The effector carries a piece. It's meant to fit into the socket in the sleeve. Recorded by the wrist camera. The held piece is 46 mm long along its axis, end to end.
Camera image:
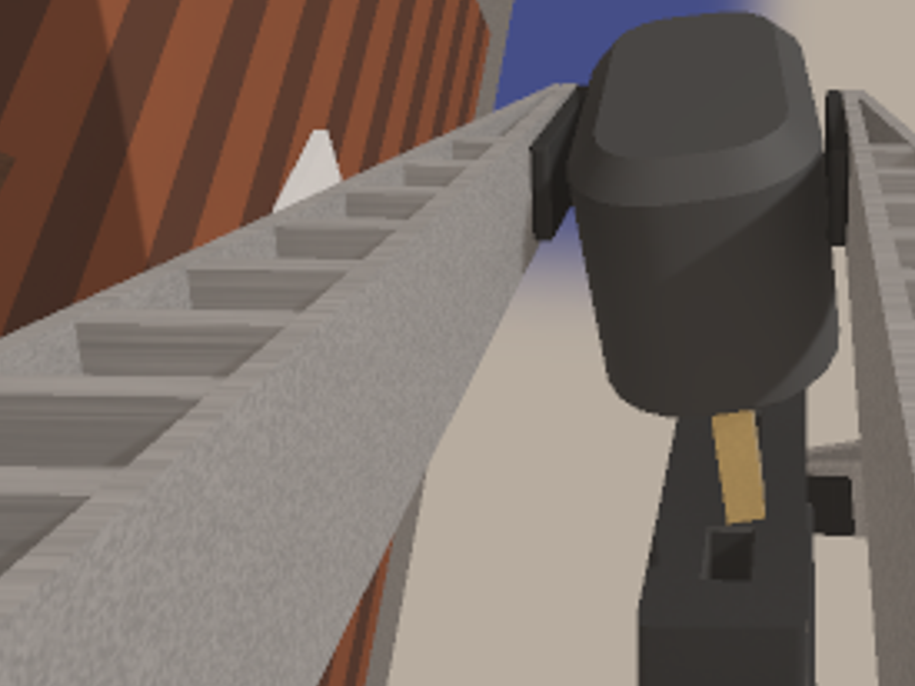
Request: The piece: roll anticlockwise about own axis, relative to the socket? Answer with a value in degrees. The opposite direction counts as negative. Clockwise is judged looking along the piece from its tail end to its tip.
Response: 5
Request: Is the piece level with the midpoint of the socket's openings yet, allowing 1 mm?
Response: no
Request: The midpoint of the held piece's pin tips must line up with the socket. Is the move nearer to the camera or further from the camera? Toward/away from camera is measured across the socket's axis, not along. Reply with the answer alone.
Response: further
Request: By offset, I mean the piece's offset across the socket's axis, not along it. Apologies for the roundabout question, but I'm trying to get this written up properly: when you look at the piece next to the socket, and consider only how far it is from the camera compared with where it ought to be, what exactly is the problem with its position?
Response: It's too close to the camera
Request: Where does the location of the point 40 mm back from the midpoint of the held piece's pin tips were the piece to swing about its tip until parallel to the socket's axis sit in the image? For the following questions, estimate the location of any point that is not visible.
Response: x=745, y=105
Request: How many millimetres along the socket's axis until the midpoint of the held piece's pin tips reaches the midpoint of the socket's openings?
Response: 11 mm
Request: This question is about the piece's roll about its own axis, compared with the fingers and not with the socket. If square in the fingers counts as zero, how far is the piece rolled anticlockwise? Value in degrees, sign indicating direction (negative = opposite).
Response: 6
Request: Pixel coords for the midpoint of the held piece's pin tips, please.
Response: x=742, y=424
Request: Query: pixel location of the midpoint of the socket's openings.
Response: x=735, y=485
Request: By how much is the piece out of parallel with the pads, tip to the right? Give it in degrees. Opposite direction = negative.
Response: 6
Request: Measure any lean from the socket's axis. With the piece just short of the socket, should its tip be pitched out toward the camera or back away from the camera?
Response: Out toward the camera
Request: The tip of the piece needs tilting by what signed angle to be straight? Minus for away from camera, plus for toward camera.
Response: +8°
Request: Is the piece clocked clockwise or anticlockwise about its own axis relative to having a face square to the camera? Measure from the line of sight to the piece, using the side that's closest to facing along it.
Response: clockwise
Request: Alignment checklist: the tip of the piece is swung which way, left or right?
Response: right
